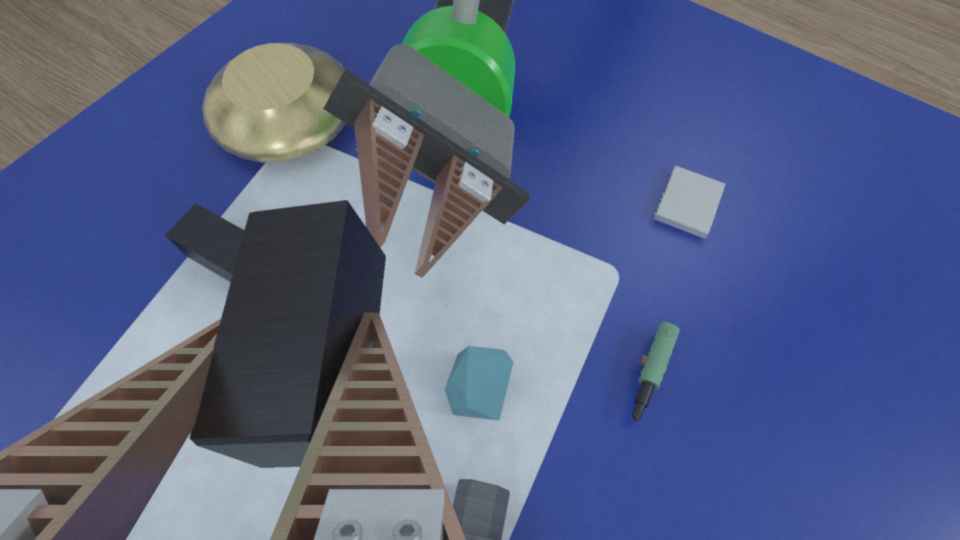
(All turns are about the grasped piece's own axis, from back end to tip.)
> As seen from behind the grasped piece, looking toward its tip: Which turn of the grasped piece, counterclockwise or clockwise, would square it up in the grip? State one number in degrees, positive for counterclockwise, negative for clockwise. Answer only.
-12
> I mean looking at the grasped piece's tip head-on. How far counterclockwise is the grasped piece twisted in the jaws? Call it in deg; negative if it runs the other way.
-12
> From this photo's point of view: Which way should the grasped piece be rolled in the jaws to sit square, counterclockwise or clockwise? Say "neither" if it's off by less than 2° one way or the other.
clockwise
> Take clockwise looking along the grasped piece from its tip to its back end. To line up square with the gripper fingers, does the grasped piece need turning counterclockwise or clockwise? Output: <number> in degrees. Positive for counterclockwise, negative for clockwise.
+12
